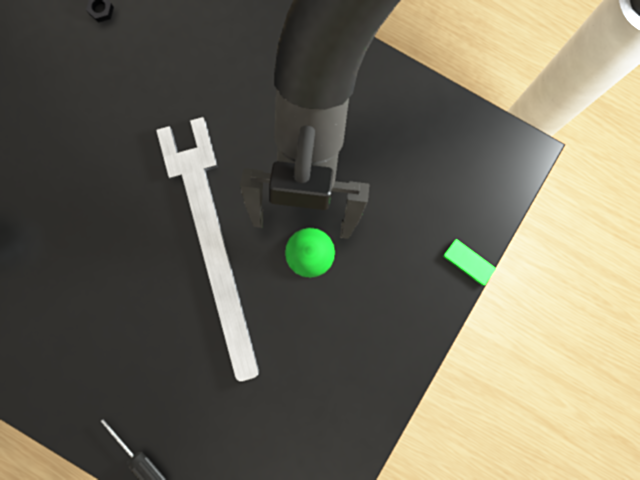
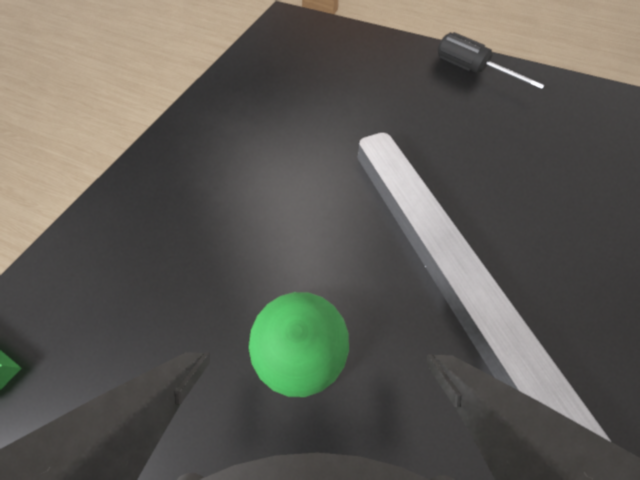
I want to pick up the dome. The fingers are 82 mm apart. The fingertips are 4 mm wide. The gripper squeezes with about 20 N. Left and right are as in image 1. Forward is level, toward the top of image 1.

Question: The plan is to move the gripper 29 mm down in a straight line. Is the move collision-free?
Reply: Yes
